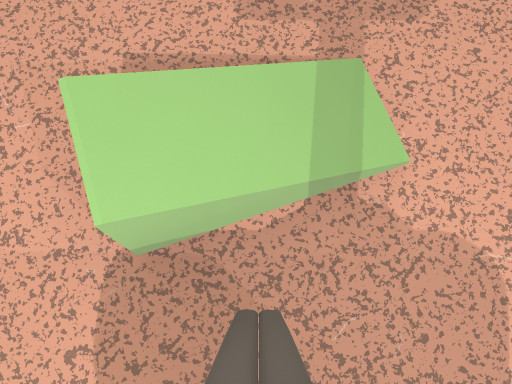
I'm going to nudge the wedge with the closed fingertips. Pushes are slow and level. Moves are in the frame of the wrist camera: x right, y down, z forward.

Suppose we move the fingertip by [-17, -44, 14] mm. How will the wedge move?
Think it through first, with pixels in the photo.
The push goes from [258, 321] to [203, 172].
In the photo, it goes mostly up.
The center of mass is at [213, 149].
The push's line passes left of the center of mass.
Pushing up, left of the center of mass, turns it clockwise.
Answer: It slides, and turns clockwise by about 15° (seen from above).
